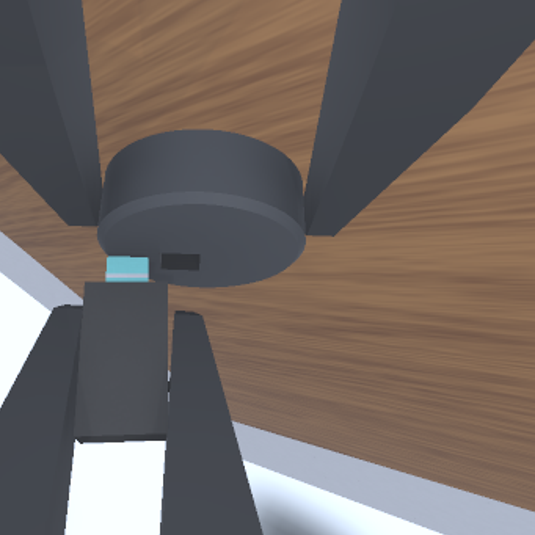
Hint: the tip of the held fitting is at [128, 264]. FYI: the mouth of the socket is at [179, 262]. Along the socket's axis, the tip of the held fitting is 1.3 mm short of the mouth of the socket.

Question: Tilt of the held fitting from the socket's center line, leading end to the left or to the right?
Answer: Left
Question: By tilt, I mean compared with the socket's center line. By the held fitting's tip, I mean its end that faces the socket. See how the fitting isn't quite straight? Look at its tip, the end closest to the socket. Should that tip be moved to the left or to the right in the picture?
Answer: Right
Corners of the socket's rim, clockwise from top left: [158, 252], [199, 254], [199, 270], [160, 269]
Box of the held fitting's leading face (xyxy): [108, 256, 147, 272]
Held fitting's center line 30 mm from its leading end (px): [123, 400]
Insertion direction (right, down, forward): [0.01, -0.89, 0.45]
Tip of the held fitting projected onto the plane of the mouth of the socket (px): [129, 259]
